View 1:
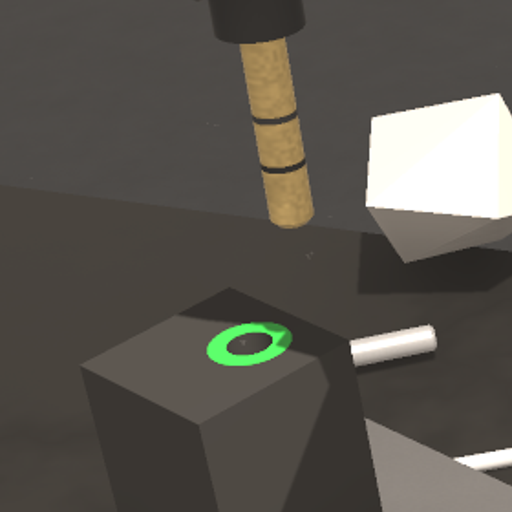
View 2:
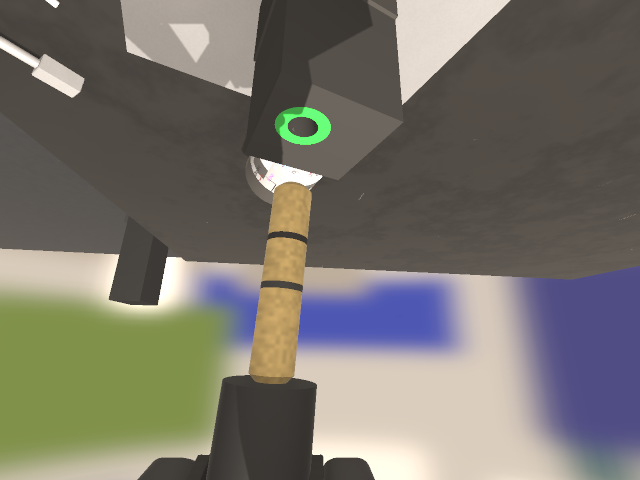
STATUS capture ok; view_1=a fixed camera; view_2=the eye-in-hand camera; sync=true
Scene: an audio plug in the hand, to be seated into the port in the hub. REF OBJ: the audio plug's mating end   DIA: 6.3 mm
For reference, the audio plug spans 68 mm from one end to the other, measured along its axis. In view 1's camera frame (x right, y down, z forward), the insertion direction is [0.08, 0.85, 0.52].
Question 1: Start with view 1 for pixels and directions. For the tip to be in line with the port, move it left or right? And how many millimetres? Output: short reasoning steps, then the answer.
Tip at [293, 221], port at [249, 343]
Gap along the axis ≈ 21.6 mm
Pushed straight in, it lands at [318, 348]
Its miss has a component of 66.4 px right
Scale that way ≈ 6.77 px/mm
Offset = 66.4 / 6.77 = 9.8 mm
=> Left, 9.8 mm
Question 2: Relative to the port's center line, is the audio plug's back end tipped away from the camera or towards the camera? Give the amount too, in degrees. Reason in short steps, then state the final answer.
Tip at [293, 221]
30 mm back along its center line: [260, 27]
If it were straight, that would be at [254, 31]
The difference has a component of 4.0 px away from the camera
At about 2.74 px/mm, that's 4.0 / 2.74 = 1.5 mm
Its back end leans asin(1.5 / 30) = 3° that way, so its tip points towards the camera
=> Away, 3 degrees
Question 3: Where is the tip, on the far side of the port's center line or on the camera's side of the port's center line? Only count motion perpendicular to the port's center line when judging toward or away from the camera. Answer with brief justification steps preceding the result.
View 1: tip at [293, 221], port at [249, 343]
View 2: tip at [293, 188], port at [302, 127]
Let g be the gap along the axis, d the offset away from view 1's camera, and s the offset to the right in view 1
s ≈ 9.8 mm
In view 1 it looks 16.1 mm out along the axis: 0.88 g + 0.48 d - 0.01 s = 16.1
In view 2 it looks -1.1 mm across the axis (right is positive): -0.82 d - 0.58 s = -1.1
Solving: g = 21.5 mm, d = -5.6 mm
=> Camera's side
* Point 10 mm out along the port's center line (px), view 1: [237, 286]
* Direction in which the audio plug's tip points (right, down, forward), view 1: [0.06, 0.88, 0.47]
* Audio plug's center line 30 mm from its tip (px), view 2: [270, 381]
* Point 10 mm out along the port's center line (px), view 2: [301, 165]
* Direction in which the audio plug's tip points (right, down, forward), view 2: [0.07, -0.95, 0.32]
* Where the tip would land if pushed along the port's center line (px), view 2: [299, 88]
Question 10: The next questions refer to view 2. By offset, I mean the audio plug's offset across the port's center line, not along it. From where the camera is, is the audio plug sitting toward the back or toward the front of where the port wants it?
front
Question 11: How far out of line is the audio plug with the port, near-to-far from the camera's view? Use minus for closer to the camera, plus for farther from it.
-11.3 mm
